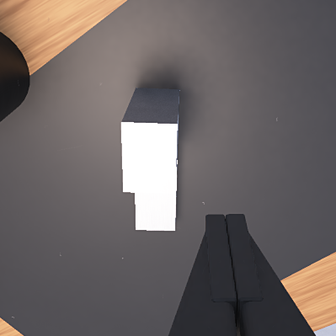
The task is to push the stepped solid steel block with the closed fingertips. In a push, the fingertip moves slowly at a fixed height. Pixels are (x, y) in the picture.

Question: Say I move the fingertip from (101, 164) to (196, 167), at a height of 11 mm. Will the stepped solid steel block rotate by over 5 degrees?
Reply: Yes
